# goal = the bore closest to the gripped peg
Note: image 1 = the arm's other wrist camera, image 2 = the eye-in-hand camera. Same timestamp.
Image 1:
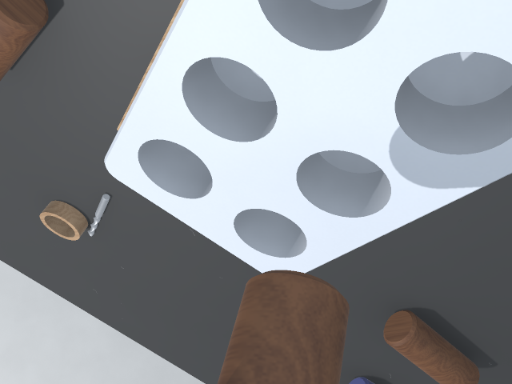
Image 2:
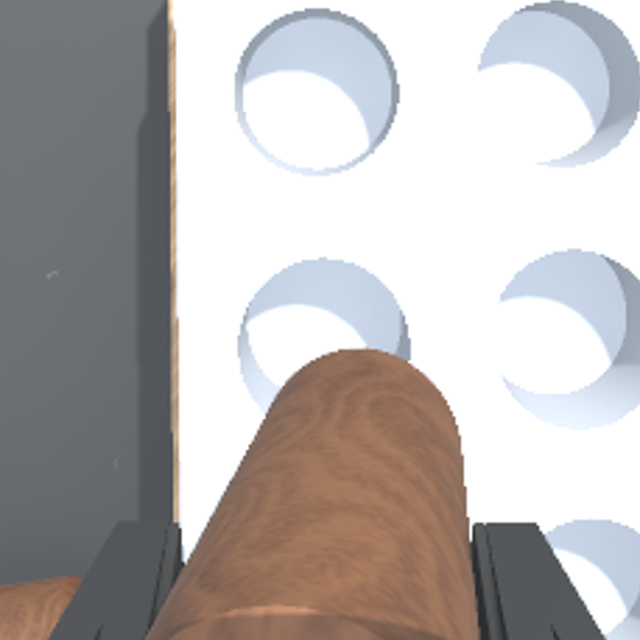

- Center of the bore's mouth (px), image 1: (342, 186)
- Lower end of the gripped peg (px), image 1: (297, 292)
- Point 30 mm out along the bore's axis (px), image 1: (314, 277)
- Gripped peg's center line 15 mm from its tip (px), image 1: (283, 361)
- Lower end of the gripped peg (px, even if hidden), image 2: (362, 449)
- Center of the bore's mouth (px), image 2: (324, 347)
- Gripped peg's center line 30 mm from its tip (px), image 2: (336, 572)
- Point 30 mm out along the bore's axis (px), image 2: (323, 408)
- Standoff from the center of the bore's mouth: 3.7 cm
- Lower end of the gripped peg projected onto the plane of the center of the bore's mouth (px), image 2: (353, 363)
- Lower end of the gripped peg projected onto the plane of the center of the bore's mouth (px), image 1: (335, 173)
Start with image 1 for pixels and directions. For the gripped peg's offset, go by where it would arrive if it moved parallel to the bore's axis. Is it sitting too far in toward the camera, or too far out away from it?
Too far in toward the camera
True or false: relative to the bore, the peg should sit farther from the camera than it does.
True
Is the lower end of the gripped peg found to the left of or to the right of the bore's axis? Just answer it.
Left
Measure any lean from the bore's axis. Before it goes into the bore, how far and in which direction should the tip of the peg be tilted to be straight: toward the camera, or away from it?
3.1° away from the camera
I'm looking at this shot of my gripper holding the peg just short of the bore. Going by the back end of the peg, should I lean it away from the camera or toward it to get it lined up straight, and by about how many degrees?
Toward the camera, 3.1°
